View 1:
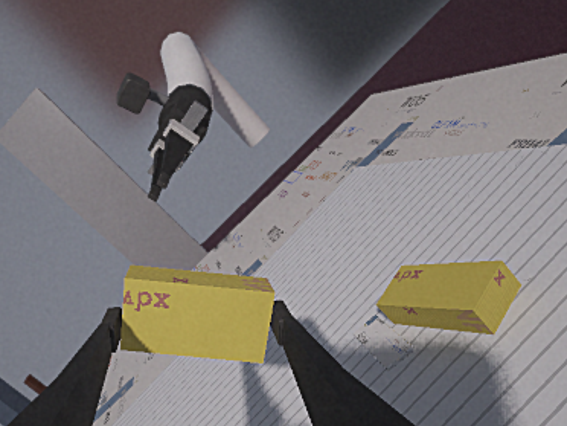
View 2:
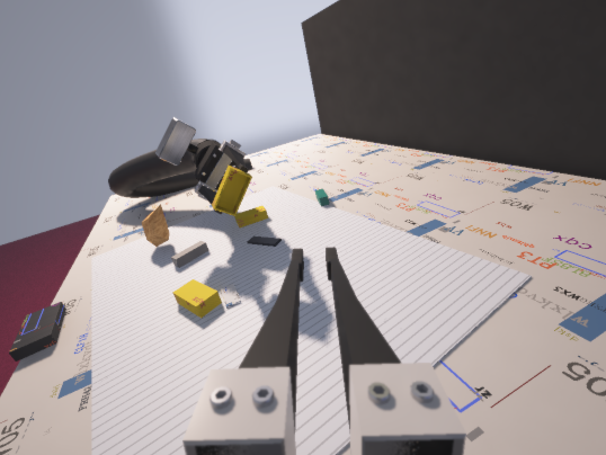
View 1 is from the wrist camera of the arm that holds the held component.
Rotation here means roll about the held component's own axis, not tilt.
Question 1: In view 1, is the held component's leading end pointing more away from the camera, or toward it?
Away
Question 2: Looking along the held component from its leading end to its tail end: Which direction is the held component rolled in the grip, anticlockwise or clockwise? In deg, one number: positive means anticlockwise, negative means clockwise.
8
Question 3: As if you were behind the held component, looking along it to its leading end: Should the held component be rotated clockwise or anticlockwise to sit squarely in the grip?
Anticlockwise
